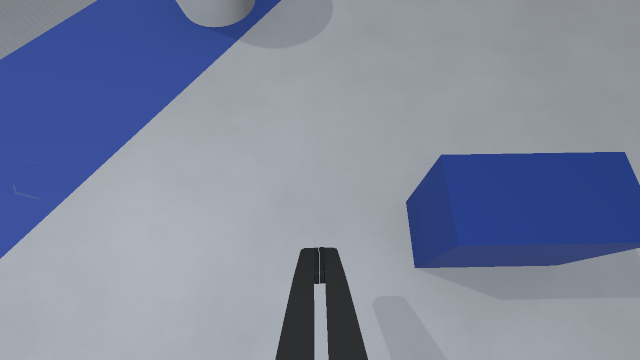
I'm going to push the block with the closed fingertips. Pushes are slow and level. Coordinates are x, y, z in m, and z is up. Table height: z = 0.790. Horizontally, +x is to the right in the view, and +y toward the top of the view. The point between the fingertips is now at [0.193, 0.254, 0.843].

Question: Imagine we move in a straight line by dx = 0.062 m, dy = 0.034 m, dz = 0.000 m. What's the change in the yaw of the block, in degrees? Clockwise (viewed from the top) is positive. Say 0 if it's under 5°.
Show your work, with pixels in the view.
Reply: The push goes from [319, 252] to [459, 175].
In the view, it goes mostly right.
The center of mass is at [506, 217]. Projected to the push's height, it's at [535, 201].
The push's line passes above the center of mass.
Pushing right, above the center of mass, turns it clockwise.
Answer: 6
